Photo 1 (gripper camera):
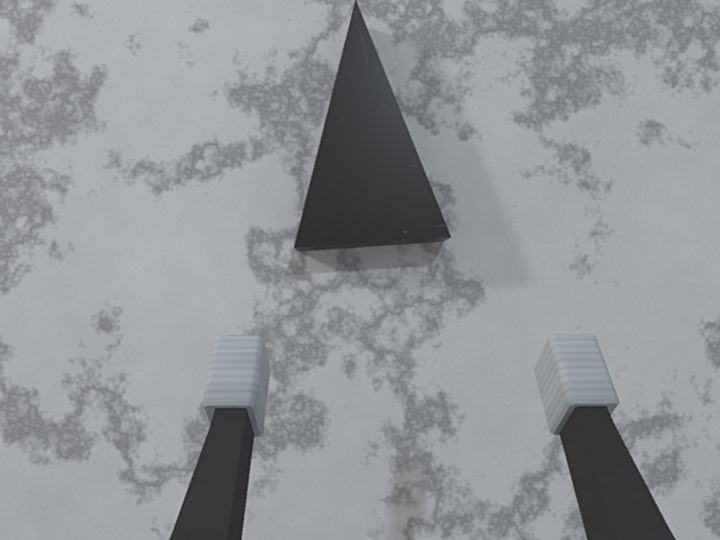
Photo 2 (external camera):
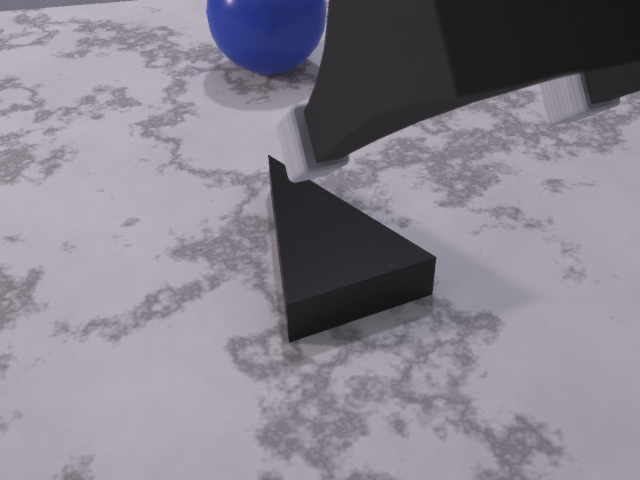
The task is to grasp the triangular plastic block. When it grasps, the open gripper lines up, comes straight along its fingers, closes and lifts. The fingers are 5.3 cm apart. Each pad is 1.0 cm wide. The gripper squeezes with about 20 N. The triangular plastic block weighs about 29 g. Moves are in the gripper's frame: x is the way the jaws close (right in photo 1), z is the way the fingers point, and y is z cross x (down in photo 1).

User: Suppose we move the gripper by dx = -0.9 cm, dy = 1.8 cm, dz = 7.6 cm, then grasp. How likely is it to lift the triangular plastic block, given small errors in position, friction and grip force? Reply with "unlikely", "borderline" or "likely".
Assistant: borderline

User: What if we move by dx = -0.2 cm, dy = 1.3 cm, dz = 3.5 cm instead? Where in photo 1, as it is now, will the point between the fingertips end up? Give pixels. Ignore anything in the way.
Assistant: [383, 267]

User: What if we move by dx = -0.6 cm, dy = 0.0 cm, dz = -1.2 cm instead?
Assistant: [377, 408]

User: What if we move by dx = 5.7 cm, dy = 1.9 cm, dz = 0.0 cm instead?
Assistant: [655, 399]

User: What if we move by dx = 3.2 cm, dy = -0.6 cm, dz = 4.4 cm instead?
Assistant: [527, 185]

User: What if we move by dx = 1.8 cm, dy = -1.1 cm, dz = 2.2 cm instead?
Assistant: [490, 235]

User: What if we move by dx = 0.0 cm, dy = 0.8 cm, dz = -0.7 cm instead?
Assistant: [403, 404]

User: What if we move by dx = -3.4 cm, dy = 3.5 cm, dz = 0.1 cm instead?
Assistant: [255, 428]

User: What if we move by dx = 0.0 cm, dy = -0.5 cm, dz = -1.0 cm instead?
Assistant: [409, 382]
